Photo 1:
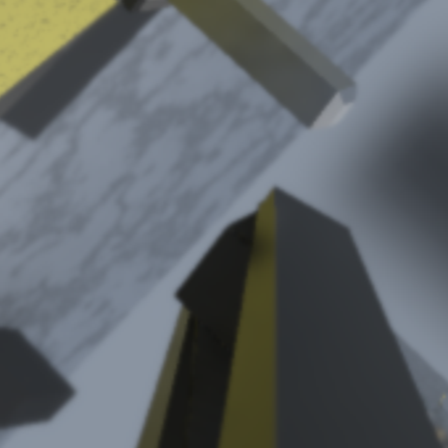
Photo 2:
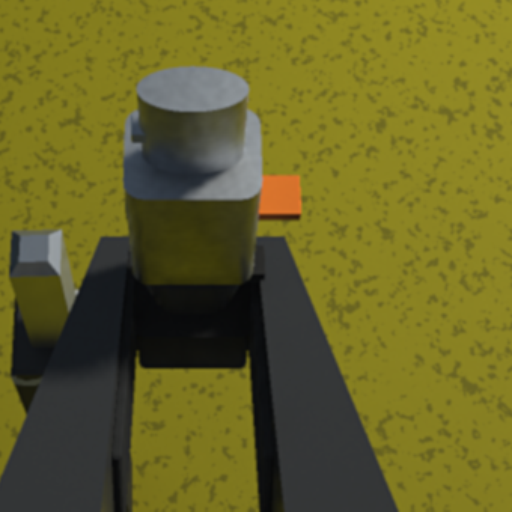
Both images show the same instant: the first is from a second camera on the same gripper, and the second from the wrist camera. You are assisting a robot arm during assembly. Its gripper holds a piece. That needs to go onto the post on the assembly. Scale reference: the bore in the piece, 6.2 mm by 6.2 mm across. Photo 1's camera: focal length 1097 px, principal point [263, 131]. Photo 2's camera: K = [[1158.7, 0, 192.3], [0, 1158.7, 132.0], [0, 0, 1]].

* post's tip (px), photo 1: [341, 114]
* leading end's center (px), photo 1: [222, 247]
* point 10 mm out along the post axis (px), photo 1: [408, 174]
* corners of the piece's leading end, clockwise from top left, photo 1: [227, 223], [273, 199], [219, 269], [169, 297]
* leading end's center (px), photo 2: [192, 319]
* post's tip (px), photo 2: [34, 248]
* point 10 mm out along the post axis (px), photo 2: [22, 207]
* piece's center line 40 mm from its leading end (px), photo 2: [192, 127]
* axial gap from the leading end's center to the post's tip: 0.5 mm
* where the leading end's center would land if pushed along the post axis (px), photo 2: [192, 321]
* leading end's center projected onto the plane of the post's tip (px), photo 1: [219, 244]
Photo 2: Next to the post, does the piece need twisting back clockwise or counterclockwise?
counterclockwise
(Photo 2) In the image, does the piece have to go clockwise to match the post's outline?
No.
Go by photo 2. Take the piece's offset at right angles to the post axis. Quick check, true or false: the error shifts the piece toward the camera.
True
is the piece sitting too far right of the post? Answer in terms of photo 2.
yes
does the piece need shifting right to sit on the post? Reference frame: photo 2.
no
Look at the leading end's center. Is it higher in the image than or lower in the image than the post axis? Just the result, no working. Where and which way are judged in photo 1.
lower
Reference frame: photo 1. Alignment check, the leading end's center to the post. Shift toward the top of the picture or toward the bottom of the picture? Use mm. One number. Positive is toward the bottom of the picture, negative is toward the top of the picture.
-19.8
